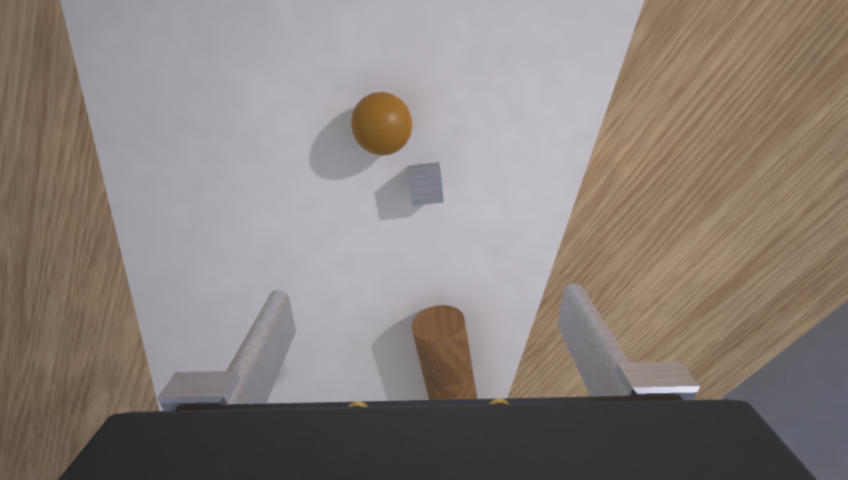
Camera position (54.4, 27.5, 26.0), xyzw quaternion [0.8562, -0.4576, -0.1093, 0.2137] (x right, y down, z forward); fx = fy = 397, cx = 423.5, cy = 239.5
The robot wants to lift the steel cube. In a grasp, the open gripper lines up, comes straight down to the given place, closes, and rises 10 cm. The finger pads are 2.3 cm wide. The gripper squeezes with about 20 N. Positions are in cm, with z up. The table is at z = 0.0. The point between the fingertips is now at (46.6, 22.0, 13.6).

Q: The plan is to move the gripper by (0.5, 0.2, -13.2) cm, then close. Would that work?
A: Yes.

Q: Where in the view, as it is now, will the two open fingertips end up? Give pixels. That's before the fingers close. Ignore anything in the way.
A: (349, 183) and (501, 179)

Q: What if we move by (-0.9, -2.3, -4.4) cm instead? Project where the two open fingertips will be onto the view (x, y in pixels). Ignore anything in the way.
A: (351, 288) and (552, 283)

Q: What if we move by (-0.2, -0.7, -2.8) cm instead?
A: (323, 284) and (548, 279)

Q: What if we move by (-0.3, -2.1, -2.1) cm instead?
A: (346, 307) and (574, 302)

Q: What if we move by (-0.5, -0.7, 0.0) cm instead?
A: (305, 327) and (564, 321)

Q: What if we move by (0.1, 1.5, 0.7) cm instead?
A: (251, 303) and (535, 296)

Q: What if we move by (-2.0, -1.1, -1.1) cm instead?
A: (304, 338) and (539, 333)

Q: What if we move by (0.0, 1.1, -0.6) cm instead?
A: (273, 290) and (534, 284)

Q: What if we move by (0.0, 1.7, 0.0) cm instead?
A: (253, 291) and (526, 285)
